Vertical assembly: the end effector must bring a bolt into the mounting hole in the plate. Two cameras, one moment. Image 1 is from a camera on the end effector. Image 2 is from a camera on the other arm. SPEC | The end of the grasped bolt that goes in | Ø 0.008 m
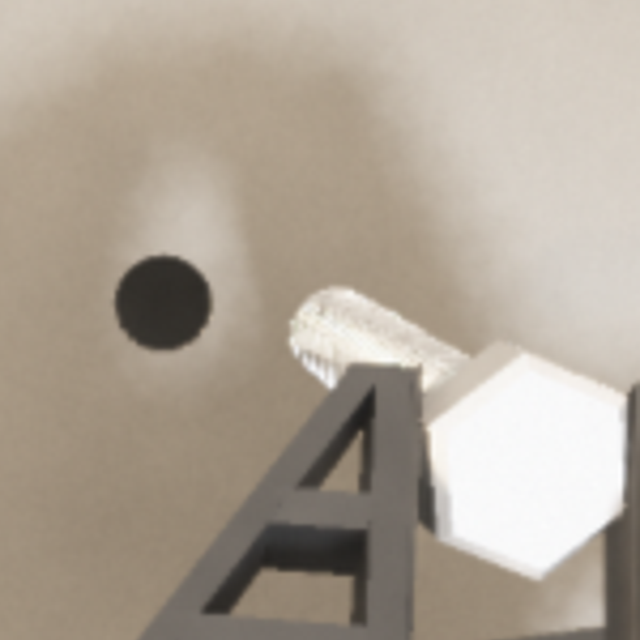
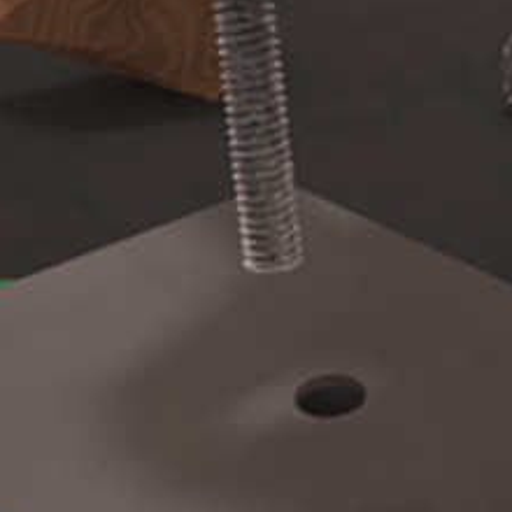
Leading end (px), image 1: x=333, y=331
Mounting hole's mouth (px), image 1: x=163, y=304
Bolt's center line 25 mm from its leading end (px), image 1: x=417, y=389
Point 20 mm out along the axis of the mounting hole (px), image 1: x=165, y=333
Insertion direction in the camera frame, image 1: [-0.01, -0.18, 0.98]
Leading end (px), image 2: x=274, y=263
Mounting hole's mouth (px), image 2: x=330, y=395
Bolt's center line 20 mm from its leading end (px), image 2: x=256, y=118
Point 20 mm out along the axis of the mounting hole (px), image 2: x=321, y=255
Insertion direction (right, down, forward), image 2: [0.02, 0.94, 0.35]
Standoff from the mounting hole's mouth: 0.012 m
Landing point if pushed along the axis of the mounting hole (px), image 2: x=280, y=342
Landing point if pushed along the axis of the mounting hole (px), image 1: x=320, y=313

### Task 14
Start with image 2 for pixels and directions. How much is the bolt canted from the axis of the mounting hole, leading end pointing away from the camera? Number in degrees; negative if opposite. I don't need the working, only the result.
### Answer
-9

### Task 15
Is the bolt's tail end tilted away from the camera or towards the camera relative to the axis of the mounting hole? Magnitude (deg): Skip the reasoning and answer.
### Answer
9 degrees away

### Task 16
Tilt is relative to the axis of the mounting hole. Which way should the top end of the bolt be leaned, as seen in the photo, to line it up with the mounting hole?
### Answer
Right

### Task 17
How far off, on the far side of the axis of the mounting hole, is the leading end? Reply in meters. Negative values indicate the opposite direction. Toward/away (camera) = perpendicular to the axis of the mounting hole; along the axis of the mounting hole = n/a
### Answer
0.013

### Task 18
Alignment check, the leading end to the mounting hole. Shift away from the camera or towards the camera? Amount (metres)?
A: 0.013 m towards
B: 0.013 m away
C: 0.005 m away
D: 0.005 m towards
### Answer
A

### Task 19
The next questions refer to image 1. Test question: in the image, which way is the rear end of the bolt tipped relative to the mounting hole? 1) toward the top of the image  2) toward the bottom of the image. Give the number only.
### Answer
2
